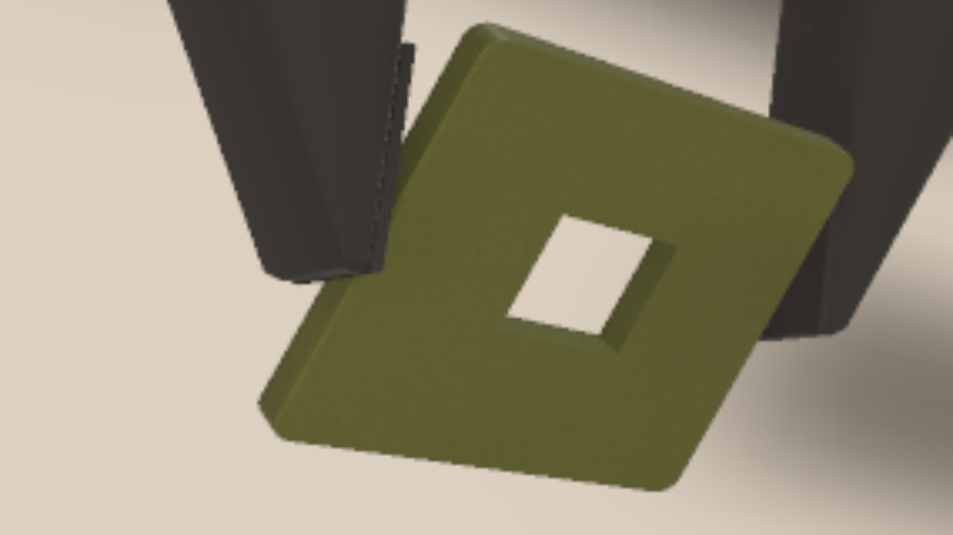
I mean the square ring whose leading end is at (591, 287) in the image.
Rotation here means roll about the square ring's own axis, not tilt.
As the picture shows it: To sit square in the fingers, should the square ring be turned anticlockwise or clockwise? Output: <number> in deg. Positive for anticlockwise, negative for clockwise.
6
